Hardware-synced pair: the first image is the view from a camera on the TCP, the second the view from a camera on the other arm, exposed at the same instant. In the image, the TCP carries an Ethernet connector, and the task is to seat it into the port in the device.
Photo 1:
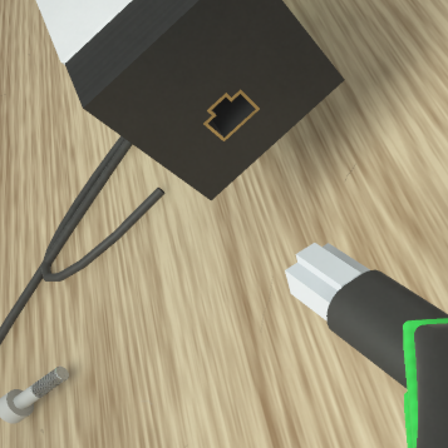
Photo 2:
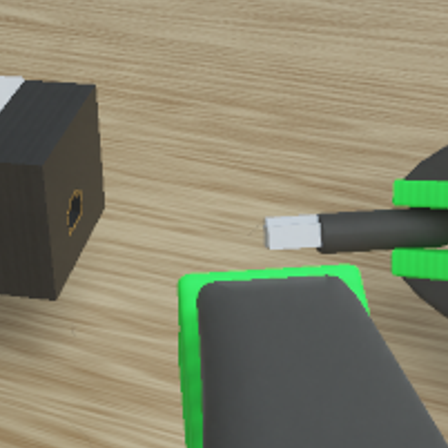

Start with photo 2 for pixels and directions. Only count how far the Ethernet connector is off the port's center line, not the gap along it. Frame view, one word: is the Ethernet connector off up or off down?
down
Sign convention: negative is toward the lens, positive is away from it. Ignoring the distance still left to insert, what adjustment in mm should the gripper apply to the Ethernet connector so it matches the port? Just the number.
4.6
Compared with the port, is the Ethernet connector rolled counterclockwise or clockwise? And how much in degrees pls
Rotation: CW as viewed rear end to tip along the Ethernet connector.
30.2 deg clockwise
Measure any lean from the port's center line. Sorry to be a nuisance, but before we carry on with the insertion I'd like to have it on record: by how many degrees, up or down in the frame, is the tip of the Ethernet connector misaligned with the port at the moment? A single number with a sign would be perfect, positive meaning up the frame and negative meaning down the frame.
-8.8°
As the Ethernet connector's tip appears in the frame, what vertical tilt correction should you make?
Tip tilted up
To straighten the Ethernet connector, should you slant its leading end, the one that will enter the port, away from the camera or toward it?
away
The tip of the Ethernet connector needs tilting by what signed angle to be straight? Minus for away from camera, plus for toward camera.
-13.8°
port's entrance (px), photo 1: (232, 116)
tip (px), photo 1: (309, 267)
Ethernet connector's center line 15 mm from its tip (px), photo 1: (355, 300)
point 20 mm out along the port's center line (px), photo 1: (259, 155)
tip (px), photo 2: (266, 237)
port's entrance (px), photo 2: (74, 212)
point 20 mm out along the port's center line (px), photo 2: (138, 218)
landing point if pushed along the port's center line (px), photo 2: (69, 218)
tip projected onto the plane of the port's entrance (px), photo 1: (216, 126)
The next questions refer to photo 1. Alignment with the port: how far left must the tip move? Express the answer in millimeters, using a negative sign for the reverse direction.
-5.0
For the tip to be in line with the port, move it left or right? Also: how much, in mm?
5.0 mm right
